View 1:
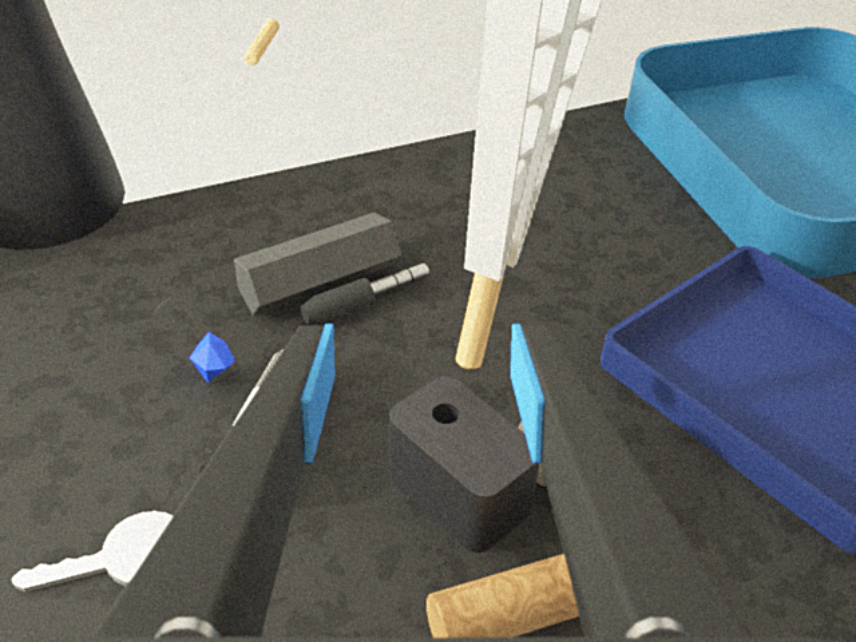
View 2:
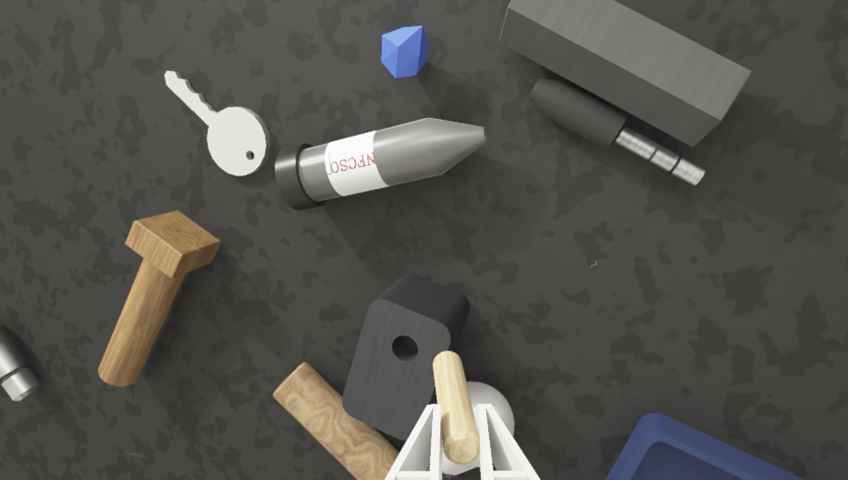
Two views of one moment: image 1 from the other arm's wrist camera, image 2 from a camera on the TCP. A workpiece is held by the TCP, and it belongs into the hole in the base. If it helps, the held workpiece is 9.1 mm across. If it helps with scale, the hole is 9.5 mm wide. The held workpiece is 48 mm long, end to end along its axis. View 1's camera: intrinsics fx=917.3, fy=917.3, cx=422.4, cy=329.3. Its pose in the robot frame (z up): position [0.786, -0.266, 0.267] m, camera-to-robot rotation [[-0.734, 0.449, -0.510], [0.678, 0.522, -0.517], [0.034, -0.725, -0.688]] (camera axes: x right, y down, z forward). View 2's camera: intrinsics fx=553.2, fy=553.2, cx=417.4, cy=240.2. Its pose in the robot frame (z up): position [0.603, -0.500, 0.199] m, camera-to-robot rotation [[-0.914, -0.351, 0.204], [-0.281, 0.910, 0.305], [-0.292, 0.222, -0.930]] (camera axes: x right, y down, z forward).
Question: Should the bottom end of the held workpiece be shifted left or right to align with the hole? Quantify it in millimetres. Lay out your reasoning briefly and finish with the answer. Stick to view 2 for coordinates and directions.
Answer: Tip at x=447, y=362, hole at x=404, y=348
Gap along the axis ≈ 8.5 mm
Pushed straight in, it lands at x=453, y=351
Its miss has a component of 48.9 px right
Scale that way ≈ 2.86 px/mm
Offset = 48.9 / 2.86 = 17.1 mm
So: Left, 17.1 mm

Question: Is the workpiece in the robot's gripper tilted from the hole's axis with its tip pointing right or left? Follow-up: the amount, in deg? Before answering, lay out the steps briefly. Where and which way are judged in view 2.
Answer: Tip at x=447, y=362
30 mm back along its center line: x=455, y=411
If it were straight, that would be at x=420, y=410
The difference has a component of 34.8 px right
At about 3.65 px/mm, that's 34.8 / 3.65 = 9.5 mm
Its back end leans asin(9.5 / 30) = 18° that way, so its tip points left
So: Left, 18°

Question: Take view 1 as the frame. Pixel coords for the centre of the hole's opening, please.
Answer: x=445, y=413

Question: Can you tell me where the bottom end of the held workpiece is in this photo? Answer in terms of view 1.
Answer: x=468, y=364

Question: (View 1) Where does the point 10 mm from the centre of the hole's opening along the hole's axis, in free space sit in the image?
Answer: x=447, y=393

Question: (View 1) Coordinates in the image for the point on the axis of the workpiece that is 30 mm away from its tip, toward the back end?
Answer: x=486, y=286

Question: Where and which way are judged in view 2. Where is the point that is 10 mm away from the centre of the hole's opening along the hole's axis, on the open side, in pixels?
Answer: x=395, y=360

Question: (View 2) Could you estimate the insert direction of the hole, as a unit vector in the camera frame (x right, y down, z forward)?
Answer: [0.29, -0.22, 0.93]

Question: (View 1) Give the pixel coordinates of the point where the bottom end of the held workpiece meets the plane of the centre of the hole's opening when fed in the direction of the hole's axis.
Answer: x=466, y=381
